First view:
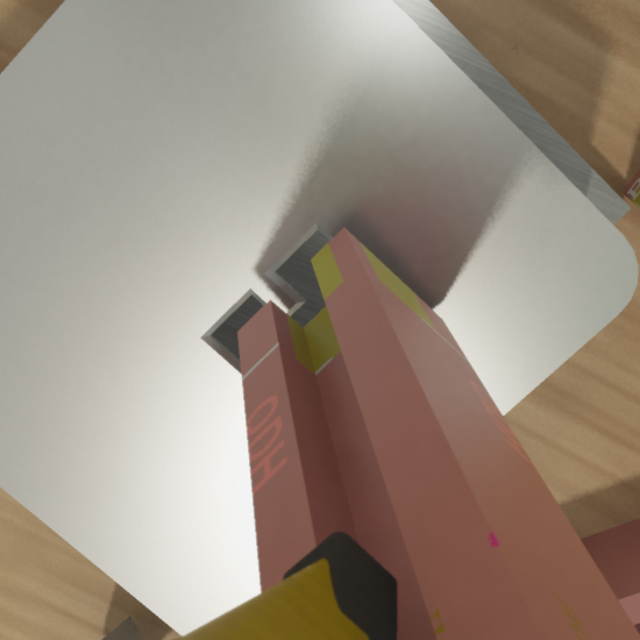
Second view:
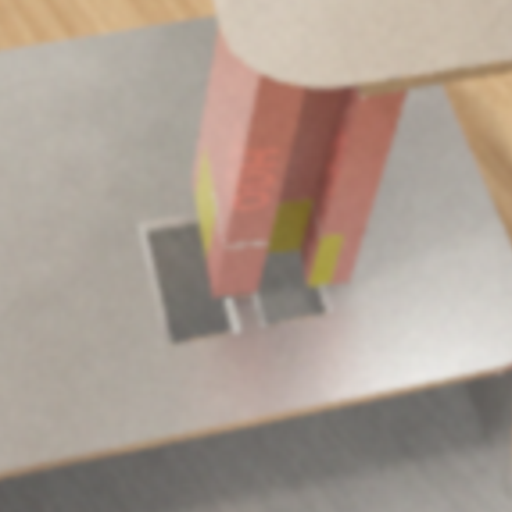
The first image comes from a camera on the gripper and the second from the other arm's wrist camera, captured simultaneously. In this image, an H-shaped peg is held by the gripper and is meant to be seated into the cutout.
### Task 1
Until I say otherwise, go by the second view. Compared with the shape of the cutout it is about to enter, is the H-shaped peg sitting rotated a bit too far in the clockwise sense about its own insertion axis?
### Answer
Yes
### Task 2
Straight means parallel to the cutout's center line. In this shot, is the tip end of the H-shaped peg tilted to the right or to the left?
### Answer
It's tilted to the left.
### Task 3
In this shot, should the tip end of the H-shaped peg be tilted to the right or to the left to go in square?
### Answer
It should be tilted to the right.
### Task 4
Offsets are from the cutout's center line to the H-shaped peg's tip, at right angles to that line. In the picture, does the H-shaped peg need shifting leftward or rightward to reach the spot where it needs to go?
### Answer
It needs shifting leftward.
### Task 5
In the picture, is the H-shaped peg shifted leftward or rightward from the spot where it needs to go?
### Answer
It's shifted rightward.
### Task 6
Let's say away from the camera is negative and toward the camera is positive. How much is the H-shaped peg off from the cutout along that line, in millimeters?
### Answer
-1.7 mm
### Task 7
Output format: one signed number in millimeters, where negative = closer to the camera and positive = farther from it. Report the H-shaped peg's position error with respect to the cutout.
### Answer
1.7
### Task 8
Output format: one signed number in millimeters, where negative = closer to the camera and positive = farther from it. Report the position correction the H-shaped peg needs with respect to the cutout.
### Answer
-1.7
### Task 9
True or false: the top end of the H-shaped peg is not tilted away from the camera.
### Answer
True
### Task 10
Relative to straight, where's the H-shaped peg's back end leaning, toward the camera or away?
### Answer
It's leaning toward the camera.
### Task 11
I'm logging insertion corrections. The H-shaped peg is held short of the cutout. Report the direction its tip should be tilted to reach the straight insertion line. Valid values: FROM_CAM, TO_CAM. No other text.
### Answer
TO_CAM
